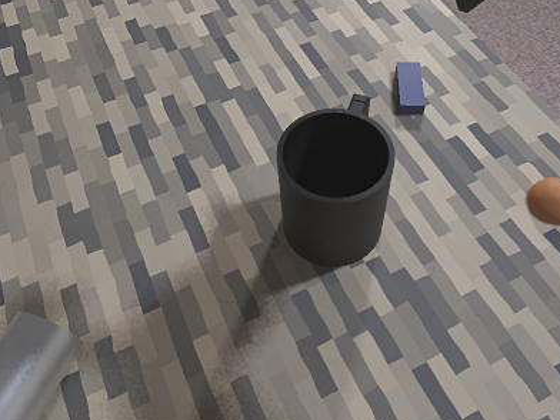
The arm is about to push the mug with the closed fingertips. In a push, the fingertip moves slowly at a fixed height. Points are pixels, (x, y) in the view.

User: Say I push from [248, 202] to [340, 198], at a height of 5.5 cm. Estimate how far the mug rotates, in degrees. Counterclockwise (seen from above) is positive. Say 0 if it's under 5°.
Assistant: 33

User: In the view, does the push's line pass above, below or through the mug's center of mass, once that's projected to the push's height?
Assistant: Below it

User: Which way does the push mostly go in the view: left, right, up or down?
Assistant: right
